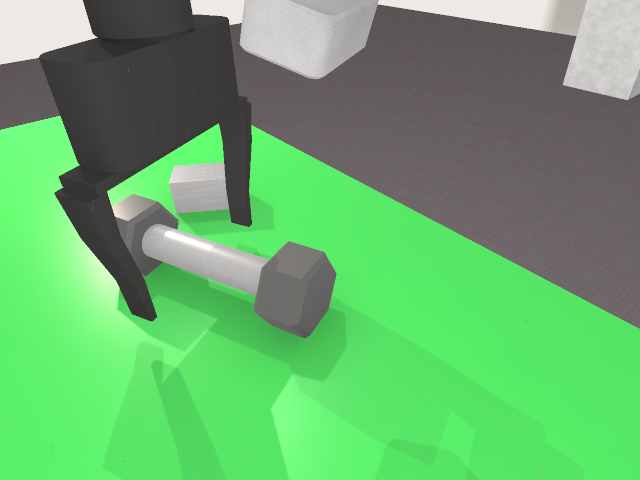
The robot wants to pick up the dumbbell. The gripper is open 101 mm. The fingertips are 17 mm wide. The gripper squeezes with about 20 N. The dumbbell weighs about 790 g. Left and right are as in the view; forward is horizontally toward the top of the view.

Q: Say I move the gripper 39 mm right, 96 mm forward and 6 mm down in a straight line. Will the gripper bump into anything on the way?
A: Yes.
